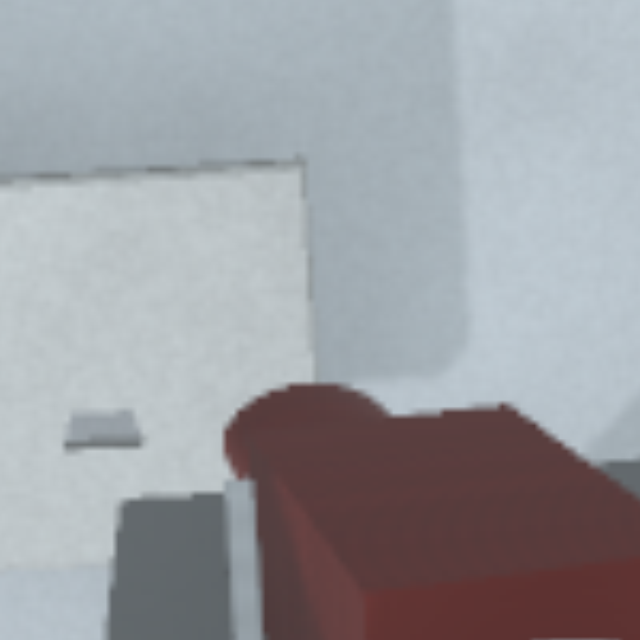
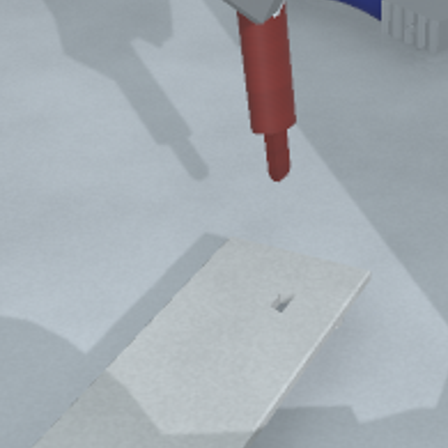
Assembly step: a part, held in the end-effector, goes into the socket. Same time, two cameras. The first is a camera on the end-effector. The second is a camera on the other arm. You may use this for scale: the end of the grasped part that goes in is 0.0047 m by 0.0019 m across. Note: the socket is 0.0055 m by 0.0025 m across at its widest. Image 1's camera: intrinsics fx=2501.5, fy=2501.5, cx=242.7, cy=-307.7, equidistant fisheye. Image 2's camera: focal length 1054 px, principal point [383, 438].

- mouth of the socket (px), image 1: [102, 430]
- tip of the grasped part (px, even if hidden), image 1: [285, 411]
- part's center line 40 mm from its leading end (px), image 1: [420, 571]
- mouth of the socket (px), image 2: [282, 301]
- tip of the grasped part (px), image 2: [279, 178]
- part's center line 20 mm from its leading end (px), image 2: [265, 49]
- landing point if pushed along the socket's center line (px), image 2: [283, 256]
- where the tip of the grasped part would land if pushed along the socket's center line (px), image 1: [278, 340]

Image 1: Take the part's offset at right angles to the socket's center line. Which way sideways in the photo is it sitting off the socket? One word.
right

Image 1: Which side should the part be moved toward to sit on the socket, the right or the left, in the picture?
left

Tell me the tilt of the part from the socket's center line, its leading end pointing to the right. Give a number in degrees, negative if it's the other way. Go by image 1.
-6

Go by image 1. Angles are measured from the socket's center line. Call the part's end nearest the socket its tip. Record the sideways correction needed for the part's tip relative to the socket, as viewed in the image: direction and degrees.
Right, 6°

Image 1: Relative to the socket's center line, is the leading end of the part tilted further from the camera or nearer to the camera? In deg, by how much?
further, 8°

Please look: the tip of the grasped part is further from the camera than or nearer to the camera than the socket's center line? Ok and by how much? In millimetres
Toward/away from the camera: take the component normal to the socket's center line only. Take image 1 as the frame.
nearer, 6.5 mm

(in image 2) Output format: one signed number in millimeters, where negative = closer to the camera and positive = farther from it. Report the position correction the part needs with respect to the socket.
-12.9

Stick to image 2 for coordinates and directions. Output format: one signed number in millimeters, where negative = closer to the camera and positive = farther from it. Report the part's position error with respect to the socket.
12.9
